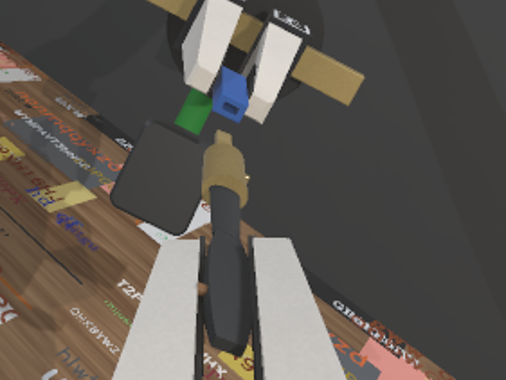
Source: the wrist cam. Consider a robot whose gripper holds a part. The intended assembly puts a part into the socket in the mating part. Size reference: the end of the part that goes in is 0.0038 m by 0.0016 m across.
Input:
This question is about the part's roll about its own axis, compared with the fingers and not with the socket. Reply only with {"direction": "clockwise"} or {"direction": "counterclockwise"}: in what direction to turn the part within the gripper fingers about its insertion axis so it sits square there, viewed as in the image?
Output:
{"direction": "counterclockwise"}
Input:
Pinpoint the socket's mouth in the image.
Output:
(230,108)
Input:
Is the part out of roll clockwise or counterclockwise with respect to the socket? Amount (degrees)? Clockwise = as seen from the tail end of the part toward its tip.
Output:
Can't tell exactly from this view: somewhere between 7° clockwise and 23° counterclockwise. I'd look again from closer, or from another side.
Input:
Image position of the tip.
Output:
(223,134)
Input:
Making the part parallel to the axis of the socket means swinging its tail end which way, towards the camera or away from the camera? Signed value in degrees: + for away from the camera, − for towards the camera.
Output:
-1
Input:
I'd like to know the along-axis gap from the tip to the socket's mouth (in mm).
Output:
10
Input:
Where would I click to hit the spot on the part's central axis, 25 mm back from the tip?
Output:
(224,185)
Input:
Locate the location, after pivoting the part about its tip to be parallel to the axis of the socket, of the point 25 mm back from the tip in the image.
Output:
(223,182)
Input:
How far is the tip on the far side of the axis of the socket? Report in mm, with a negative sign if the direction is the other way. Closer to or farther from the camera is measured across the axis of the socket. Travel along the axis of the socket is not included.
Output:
3
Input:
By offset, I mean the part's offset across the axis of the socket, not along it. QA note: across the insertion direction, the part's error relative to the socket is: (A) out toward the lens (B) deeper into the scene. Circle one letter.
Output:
B
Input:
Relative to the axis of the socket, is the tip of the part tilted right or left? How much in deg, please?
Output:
0°
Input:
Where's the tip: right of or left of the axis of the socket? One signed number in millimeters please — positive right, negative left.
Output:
-2
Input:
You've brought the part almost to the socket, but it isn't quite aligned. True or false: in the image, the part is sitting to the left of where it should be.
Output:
True
